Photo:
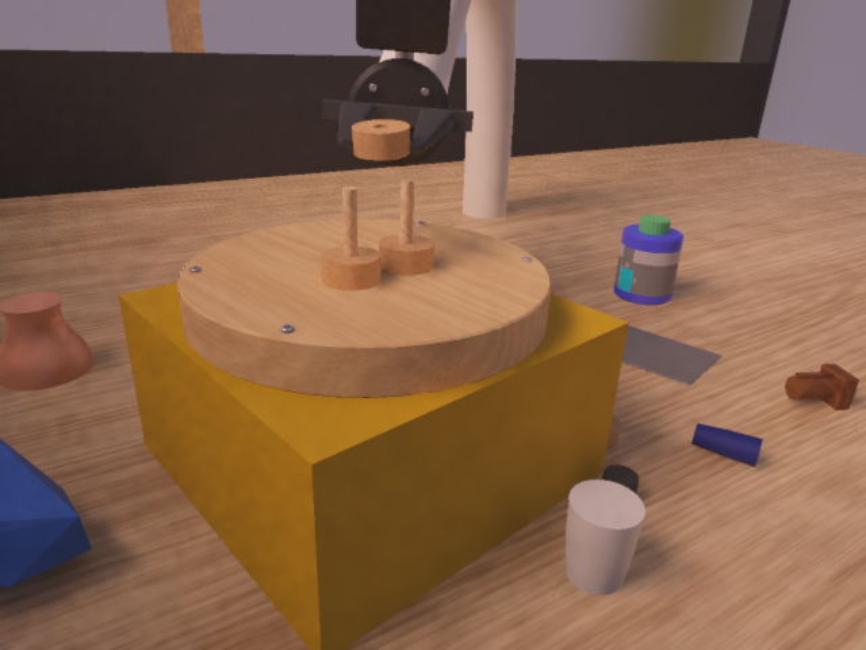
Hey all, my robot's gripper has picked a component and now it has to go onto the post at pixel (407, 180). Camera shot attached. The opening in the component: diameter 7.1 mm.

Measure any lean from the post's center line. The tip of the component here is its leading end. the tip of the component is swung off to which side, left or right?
right
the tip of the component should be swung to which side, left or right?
left
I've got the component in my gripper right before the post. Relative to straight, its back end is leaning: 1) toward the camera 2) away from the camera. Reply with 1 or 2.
1
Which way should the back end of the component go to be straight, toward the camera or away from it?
Away from the camera, by 6°.
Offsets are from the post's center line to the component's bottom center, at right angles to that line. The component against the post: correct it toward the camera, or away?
toward the camera
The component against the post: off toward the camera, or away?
away
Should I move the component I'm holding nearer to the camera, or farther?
I should move it nearer.
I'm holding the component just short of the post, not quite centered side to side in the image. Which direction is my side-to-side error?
Leftward.
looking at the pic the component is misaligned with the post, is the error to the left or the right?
to the left
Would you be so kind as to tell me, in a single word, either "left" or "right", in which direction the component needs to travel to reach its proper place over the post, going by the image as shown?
right
